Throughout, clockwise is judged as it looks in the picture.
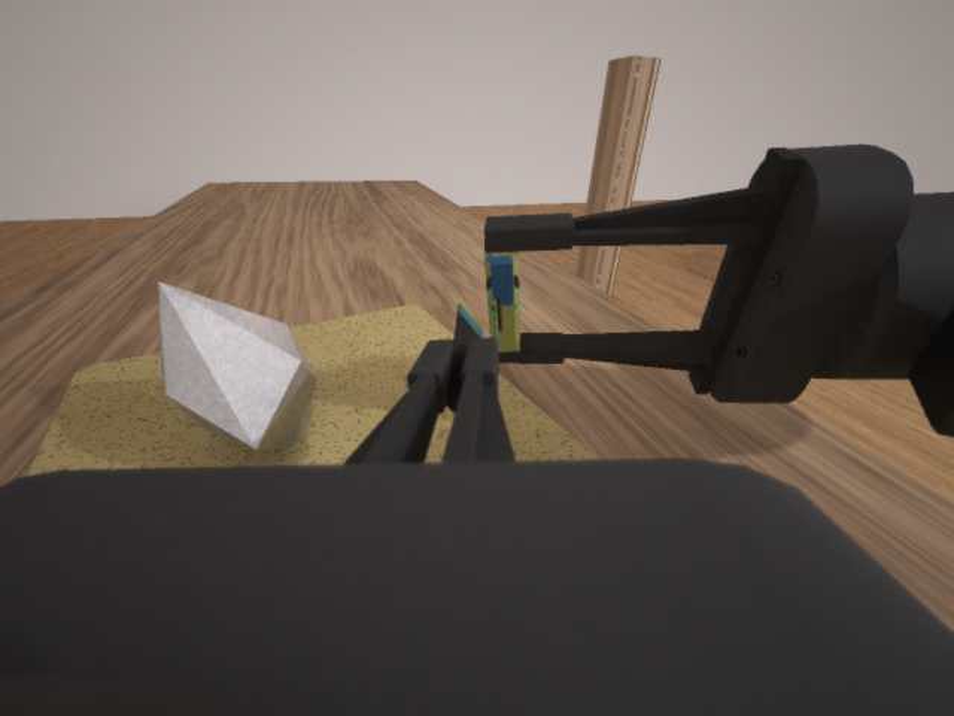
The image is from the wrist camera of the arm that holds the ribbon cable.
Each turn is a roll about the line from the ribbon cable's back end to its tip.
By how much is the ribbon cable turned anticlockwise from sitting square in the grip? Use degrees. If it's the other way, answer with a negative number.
30
